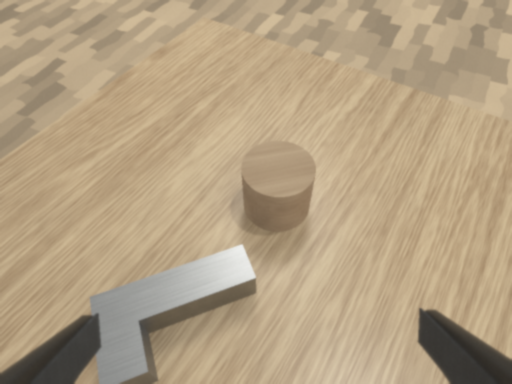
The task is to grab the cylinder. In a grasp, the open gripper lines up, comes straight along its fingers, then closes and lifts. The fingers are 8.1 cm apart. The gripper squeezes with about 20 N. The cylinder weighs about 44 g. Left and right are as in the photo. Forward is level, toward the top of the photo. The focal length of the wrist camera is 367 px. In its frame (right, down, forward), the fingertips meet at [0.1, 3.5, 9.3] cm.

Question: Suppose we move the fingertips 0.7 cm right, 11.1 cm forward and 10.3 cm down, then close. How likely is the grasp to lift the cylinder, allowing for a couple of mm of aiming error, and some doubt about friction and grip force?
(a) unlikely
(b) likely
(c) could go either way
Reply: c
